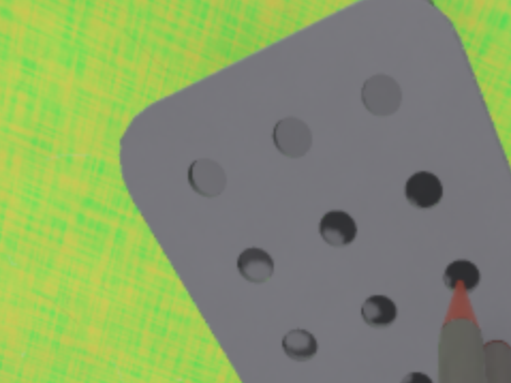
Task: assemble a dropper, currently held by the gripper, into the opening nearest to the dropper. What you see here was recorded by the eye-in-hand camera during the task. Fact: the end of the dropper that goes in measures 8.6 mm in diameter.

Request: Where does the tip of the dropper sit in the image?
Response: (460, 283)
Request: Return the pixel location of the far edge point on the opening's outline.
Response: (461, 294)
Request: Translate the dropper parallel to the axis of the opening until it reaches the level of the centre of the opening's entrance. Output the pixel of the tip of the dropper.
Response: (460, 275)
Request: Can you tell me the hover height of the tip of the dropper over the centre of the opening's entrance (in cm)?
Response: 0.70
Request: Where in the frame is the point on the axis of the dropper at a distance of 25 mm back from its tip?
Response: (460, 317)
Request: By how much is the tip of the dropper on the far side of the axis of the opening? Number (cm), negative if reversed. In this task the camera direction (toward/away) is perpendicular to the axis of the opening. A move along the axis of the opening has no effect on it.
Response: -0.06
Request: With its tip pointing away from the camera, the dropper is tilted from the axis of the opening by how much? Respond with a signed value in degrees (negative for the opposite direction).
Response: 0
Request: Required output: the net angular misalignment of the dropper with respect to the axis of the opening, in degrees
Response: 1
